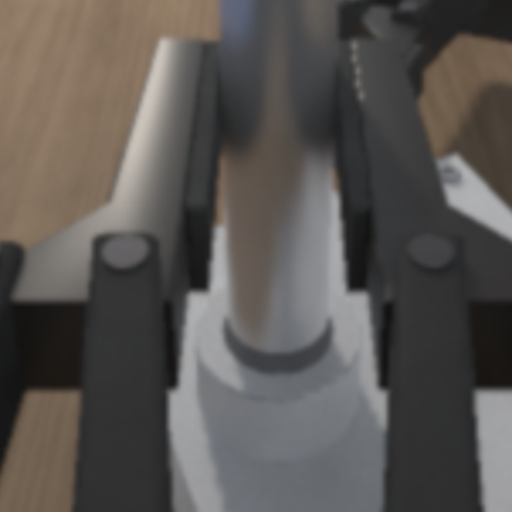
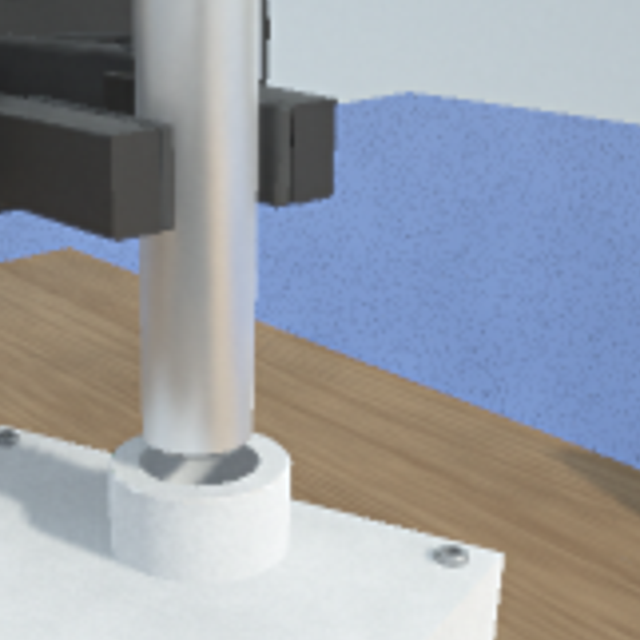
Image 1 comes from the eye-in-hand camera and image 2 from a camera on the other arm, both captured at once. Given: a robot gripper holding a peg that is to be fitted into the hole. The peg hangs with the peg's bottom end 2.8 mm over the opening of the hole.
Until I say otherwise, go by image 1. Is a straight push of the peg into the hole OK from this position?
Yes. It's lined up and straight, so slide it straight in.
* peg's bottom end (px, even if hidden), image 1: (278, 317)
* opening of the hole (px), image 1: (278, 328)
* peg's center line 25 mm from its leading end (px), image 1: (278, 193)
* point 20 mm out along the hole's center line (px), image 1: (278, 231)
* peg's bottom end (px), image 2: (197, 441)
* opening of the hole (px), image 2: (198, 459)
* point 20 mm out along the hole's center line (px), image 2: (198, 329)
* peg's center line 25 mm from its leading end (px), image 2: (196, 275)
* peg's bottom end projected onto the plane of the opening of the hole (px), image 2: (197, 458)
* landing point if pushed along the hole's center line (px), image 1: (278, 330)
